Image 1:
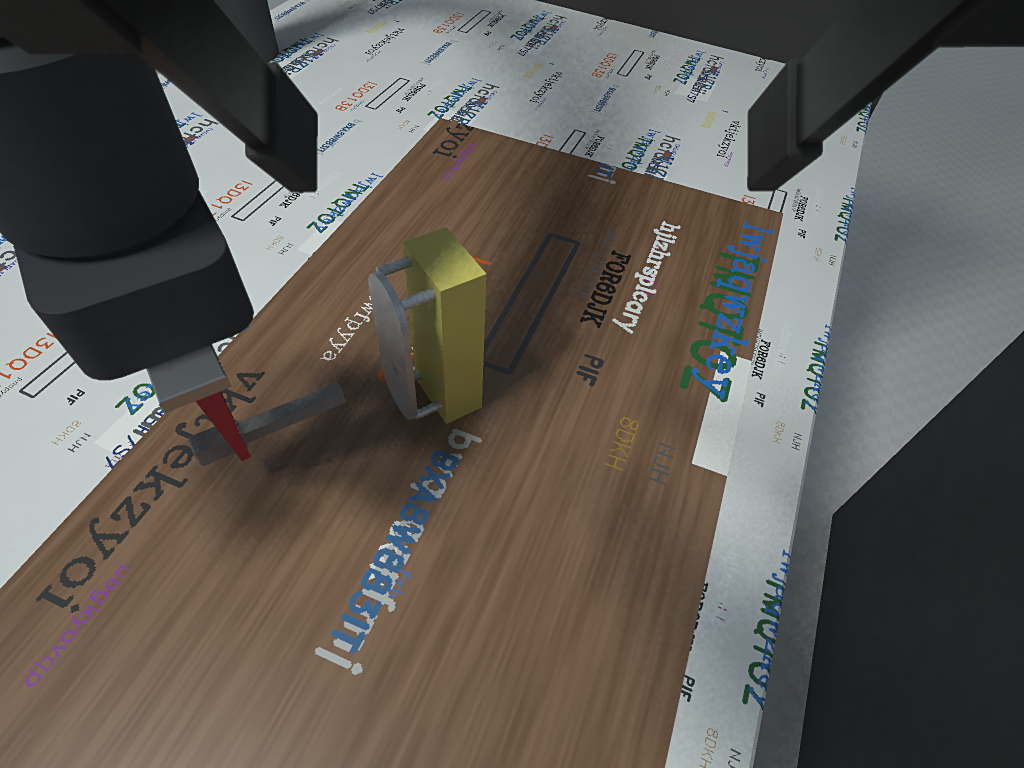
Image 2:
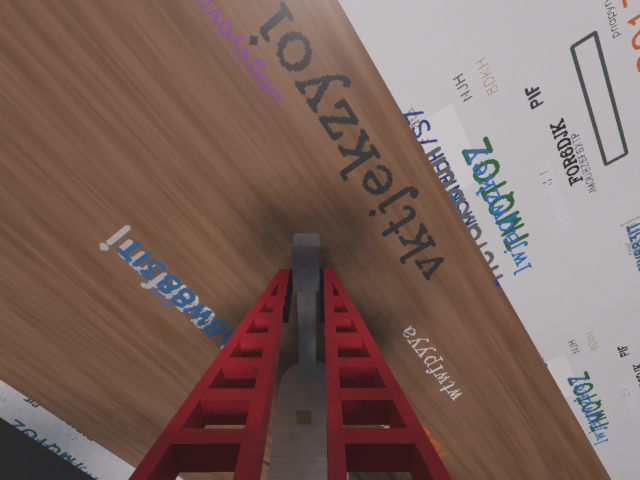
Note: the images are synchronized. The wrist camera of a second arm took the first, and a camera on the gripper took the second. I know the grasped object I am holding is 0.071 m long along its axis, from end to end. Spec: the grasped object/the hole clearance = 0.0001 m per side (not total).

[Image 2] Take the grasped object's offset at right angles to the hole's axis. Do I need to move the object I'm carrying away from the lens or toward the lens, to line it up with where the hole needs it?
I need to move it toward the lens.

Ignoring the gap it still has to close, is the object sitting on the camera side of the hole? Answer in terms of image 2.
No

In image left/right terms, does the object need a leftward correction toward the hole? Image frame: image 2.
Yes

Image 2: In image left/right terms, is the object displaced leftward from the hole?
No

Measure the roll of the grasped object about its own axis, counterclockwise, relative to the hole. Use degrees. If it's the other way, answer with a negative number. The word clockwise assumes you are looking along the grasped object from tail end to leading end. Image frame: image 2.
0

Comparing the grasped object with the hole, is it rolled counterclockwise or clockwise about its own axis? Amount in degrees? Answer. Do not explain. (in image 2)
0°
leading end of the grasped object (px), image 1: (342, 392)
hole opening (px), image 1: (395, 369)
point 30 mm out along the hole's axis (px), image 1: (339, 393)
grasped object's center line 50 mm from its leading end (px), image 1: (240, 433)
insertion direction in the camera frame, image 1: [0.84, -0.39, 0.37]
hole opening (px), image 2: (303, 417)
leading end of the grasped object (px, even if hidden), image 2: (307, 370)
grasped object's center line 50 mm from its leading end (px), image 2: (306, 283)
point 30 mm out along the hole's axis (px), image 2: (302, 373)
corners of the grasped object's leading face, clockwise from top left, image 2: (301, 365), (314, 365), (314, 376), (300, 376)
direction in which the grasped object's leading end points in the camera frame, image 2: [0.00, 0.90, 0.43]
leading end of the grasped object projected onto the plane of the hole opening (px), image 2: (308, 411)
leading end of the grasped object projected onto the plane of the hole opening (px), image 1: (394, 370)
